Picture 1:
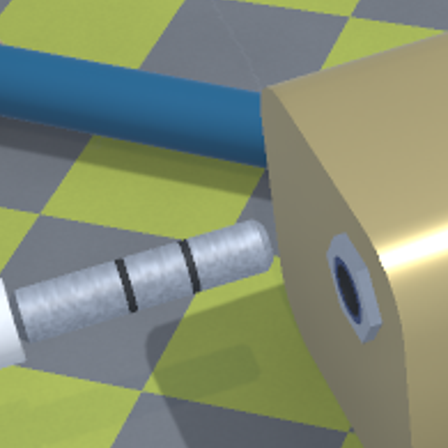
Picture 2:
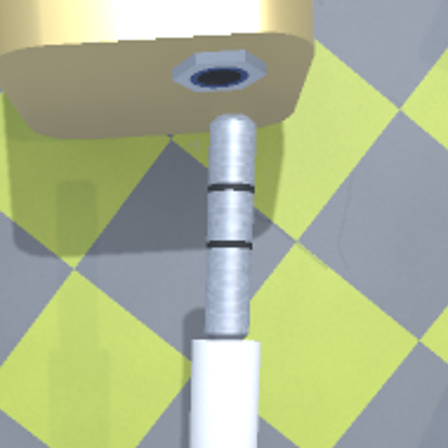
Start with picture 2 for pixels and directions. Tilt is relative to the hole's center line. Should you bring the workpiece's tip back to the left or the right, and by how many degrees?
The left, 5°

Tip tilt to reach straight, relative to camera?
2° away from the camera.

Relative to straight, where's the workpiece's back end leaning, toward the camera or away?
It's leaning away from the camera.

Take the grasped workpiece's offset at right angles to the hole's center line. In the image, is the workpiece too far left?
No

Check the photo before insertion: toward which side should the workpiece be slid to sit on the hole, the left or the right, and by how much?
The left, 1.7 mm

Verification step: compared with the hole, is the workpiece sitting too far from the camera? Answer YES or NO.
NO

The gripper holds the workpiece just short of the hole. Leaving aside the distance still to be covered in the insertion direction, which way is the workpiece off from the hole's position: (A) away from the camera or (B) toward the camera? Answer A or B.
B

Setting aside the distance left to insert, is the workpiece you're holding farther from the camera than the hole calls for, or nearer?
Nearer
